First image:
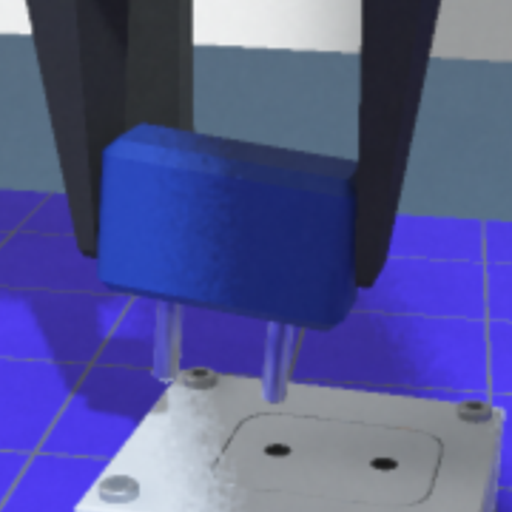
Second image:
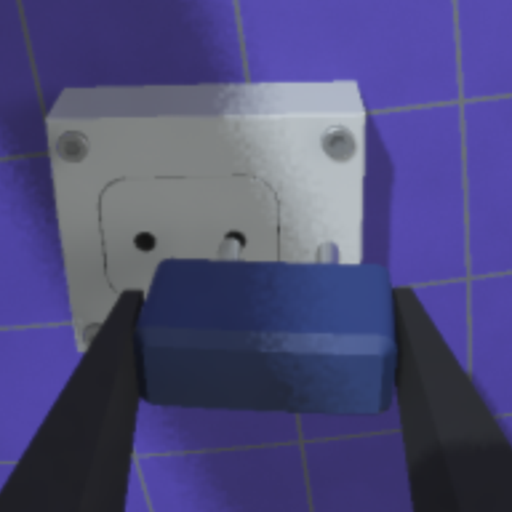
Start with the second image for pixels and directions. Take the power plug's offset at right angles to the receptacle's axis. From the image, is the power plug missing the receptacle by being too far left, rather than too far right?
No

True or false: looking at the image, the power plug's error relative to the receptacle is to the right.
True

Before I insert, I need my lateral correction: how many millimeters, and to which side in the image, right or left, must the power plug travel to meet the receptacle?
18.1 mm, left

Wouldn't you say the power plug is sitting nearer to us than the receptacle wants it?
Yes

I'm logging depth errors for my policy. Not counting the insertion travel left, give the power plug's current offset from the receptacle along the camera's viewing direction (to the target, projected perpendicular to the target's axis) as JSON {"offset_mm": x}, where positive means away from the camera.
{"offset_mm": -7.1}

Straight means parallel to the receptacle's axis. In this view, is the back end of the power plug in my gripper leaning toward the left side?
Yes

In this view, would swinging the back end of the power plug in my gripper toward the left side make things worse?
Yes
